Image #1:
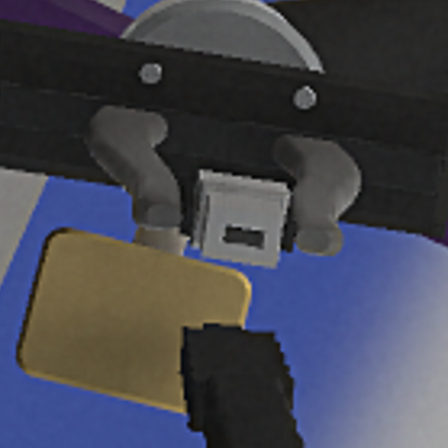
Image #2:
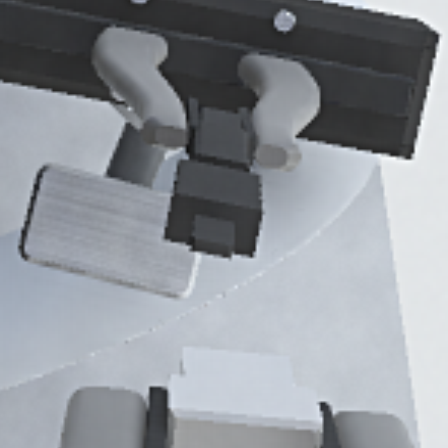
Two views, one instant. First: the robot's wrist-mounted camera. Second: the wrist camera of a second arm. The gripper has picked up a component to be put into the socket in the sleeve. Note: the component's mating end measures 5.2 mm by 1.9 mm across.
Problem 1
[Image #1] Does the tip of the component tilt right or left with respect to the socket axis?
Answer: Left
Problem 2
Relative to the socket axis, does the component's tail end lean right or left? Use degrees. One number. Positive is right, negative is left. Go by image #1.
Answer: 2
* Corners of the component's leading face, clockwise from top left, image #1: (205, 323), (238, 324), (237, 336), (204, 334)
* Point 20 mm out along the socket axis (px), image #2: (227, 334)
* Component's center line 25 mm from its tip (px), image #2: (214, 207)
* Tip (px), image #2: (211, 248)
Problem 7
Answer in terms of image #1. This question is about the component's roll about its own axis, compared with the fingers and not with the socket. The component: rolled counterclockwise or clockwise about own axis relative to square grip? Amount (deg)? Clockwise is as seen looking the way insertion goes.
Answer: 0°
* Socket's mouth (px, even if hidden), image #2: (232, 387)
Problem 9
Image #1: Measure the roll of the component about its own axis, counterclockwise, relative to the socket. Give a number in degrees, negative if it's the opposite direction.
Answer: 6
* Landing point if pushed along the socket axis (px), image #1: (216, 288)
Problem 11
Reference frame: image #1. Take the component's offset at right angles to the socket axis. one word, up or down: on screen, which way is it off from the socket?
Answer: down
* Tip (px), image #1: (221, 329)
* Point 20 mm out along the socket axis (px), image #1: (248, 262)
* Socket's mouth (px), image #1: (242, 236)
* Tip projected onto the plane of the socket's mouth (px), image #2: (216, 308)
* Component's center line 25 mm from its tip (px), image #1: (233, 376)
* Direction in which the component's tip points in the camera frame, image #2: [-0.04, 0.20, -0.98]
